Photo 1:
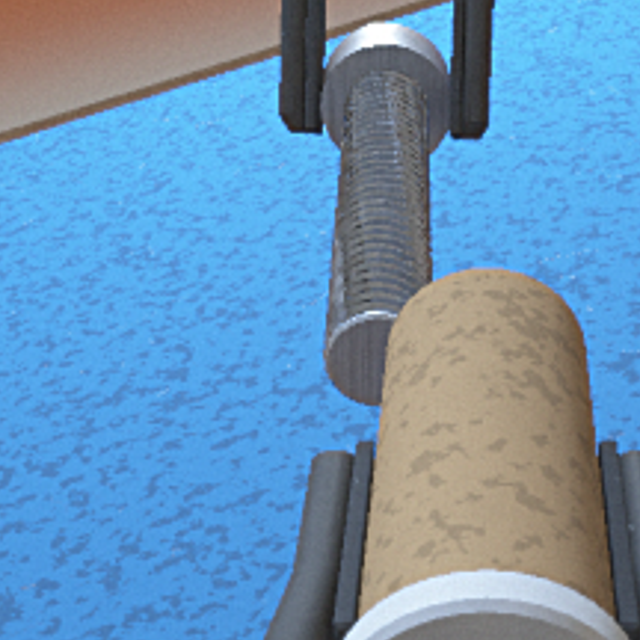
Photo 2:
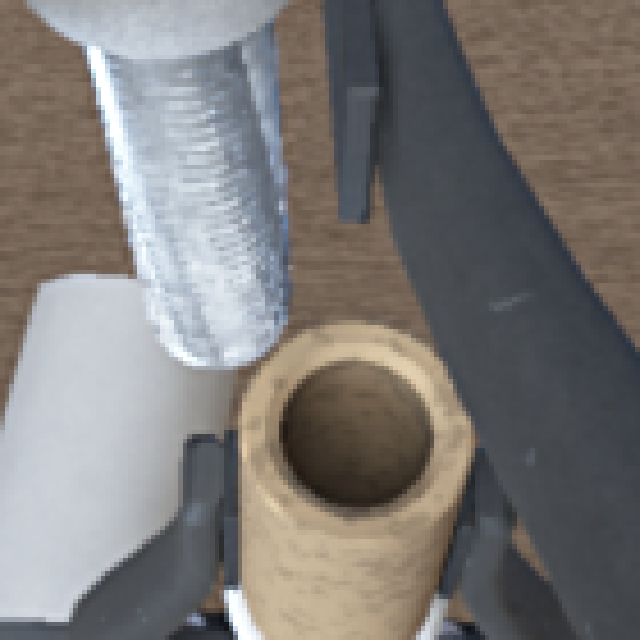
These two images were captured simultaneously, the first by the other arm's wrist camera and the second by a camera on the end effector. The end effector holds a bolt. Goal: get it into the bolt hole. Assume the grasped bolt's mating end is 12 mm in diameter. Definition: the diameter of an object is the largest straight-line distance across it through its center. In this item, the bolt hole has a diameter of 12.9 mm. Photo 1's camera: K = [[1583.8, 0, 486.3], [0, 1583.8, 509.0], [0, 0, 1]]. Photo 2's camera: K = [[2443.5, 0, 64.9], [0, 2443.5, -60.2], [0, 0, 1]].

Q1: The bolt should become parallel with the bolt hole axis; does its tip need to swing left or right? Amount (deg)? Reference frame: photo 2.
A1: left, 2°

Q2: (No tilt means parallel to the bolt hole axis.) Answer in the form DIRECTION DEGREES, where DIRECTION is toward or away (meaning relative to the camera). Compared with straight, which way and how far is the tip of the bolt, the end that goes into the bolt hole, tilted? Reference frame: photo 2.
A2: away 2

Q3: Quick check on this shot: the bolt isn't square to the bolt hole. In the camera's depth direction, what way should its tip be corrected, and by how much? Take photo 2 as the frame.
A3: Toward the camera, 2°

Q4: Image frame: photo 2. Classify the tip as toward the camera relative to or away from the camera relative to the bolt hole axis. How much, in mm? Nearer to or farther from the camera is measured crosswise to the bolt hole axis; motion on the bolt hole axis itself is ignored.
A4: away, 6 mm

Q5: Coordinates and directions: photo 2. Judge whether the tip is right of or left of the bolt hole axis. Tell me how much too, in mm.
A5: left, 12 mm

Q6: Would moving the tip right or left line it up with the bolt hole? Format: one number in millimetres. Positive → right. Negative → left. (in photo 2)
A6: +12
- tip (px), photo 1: x=378, y=363
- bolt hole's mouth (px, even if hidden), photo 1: x=486, y=356
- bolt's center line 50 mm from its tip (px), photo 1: x=384, y=165
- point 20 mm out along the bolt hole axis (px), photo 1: x=486, y=266
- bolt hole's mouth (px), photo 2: x=356, y=429
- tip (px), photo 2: x=219, y=300
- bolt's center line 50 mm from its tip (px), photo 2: x=181, y=48
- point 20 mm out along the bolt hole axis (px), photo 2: x=367, y=349
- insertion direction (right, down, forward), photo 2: [0.06, 0.48, 0.88]
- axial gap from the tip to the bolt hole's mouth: 11 mm
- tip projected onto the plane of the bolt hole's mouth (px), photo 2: x=221, y=345
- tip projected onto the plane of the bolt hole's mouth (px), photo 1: x=372, y=416

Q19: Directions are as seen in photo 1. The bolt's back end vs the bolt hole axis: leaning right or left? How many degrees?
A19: left, 2°

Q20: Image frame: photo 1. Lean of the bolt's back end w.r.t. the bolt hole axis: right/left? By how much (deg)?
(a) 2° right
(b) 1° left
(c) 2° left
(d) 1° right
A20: c
